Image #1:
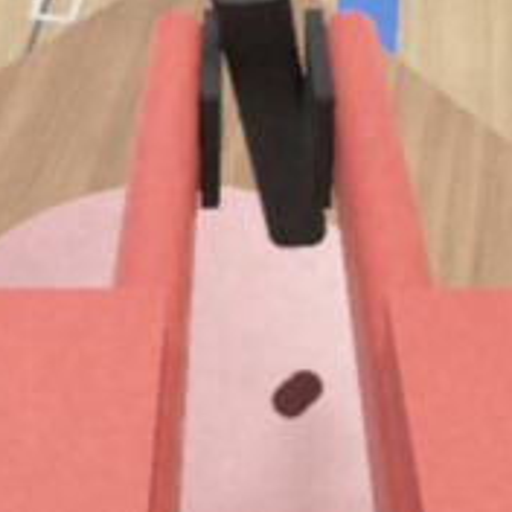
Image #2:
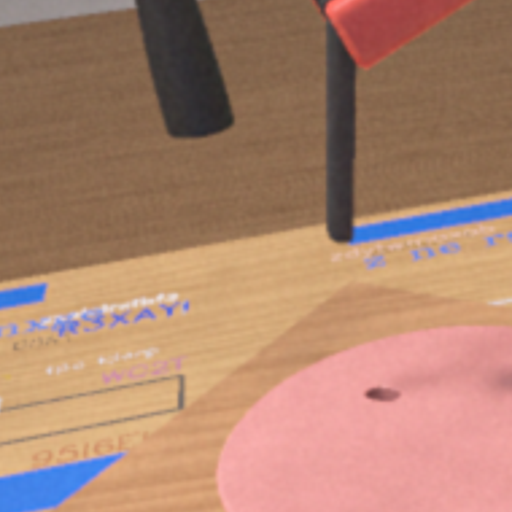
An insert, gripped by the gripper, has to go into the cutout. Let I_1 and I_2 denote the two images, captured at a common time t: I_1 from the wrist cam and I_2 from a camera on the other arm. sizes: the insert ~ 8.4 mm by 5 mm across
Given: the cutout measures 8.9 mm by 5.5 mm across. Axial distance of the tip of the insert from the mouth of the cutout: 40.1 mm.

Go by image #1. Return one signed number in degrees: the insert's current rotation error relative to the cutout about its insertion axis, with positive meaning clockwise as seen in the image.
42
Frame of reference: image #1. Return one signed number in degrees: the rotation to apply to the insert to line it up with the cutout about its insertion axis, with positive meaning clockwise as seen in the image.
-42
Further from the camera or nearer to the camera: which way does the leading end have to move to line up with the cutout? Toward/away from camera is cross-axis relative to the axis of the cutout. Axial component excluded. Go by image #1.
Nearer
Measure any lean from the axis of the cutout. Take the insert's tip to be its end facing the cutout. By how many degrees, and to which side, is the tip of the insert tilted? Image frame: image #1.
6° to the right
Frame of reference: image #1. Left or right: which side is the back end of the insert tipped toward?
Left
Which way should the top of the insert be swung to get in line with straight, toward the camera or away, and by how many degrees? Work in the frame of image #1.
Away from the camera, 12°
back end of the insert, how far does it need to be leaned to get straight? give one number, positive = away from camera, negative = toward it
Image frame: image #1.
+12°
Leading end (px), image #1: (297, 231)
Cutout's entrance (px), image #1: (297, 393)
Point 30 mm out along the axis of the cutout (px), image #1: (301, 284)
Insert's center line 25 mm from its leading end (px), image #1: (280, 147)
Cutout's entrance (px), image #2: (383, 393)
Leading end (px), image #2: (339, 234)
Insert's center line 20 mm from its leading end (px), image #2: (340, 144)
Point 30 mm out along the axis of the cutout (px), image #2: (356, 275)
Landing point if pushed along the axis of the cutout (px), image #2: (376, 397)
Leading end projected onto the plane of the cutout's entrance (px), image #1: (292, 383)
